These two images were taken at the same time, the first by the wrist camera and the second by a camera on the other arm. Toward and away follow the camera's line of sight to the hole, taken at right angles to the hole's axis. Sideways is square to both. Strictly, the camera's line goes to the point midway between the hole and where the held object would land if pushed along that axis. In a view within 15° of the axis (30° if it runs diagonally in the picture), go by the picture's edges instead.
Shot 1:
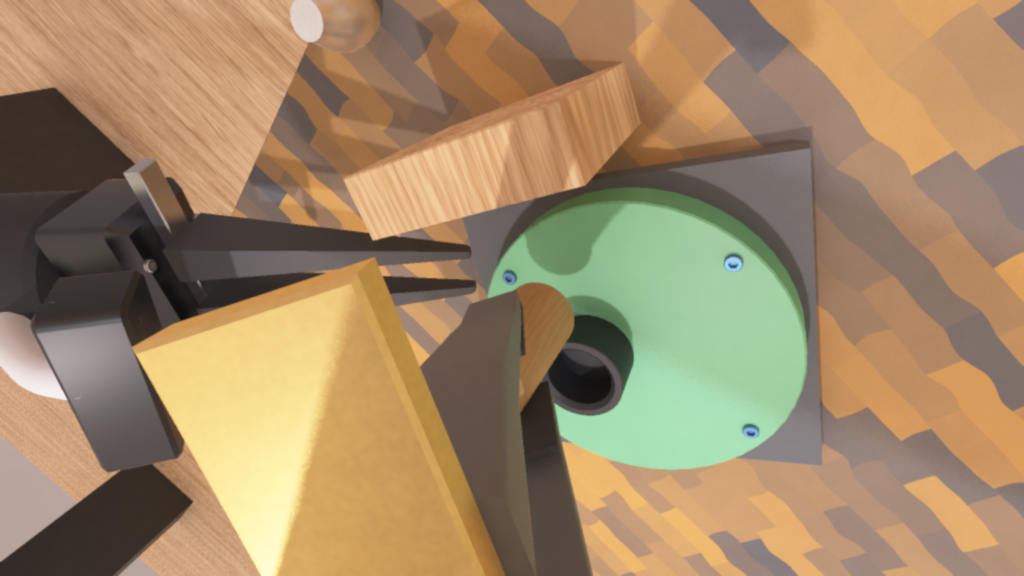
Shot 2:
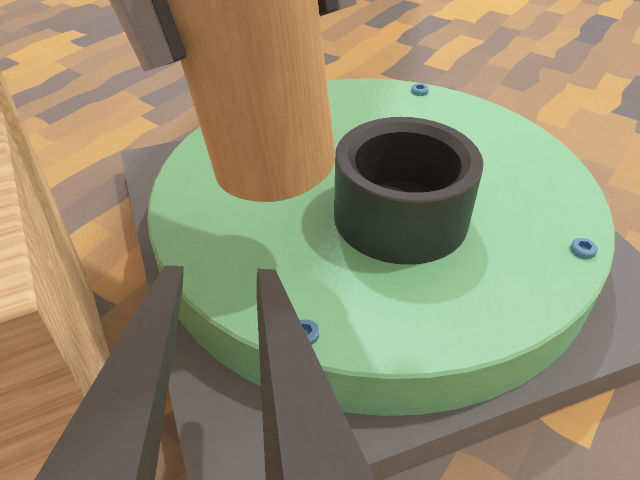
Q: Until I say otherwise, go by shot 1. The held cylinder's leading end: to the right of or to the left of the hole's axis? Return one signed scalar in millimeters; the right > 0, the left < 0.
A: -25.6
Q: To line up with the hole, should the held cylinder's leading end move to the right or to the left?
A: Right
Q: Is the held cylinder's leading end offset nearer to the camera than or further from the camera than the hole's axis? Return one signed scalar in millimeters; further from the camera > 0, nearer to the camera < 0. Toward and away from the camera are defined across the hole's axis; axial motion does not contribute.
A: -26.9
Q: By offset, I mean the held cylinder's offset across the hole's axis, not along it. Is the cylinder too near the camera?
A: Yes
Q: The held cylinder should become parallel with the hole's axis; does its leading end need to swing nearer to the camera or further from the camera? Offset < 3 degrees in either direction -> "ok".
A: Nearer
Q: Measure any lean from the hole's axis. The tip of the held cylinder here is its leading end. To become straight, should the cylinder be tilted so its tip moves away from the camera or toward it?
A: It should be tilted so its tip moves toward the camera.
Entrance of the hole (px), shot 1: [577, 380]
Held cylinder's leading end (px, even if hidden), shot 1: [540, 314]
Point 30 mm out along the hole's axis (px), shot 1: [553, 429]
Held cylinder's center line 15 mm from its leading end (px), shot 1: [526, 331]
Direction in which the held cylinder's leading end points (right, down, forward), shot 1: [0.38, -0.37, 0.85]
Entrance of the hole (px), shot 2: [408, 154]
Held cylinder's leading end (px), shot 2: [275, 167]
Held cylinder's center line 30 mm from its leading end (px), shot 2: [249, 40]
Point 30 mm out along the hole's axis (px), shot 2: [423, 42]
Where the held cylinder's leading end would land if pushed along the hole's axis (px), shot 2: [277, 195]
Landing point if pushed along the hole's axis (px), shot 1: [547, 303]
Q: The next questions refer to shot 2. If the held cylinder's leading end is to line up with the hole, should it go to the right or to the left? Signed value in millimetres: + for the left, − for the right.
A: -32.0
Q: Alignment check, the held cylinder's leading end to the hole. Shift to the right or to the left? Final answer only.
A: Right
